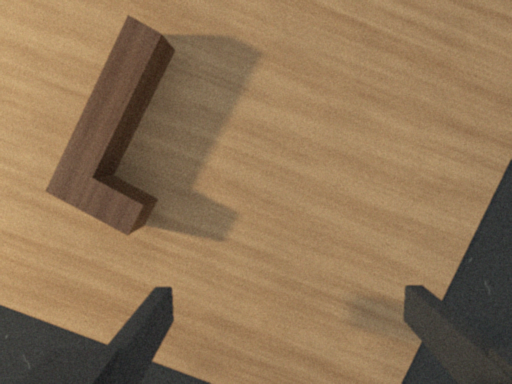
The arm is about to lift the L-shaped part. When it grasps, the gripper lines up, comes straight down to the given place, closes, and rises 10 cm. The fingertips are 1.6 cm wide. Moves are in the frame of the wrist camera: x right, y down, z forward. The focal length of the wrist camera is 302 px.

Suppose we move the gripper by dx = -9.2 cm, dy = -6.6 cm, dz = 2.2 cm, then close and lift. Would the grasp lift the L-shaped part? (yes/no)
yes

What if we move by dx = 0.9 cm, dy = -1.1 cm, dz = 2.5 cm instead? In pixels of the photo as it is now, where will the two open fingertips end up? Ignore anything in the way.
(205, 264) and (397, 262)
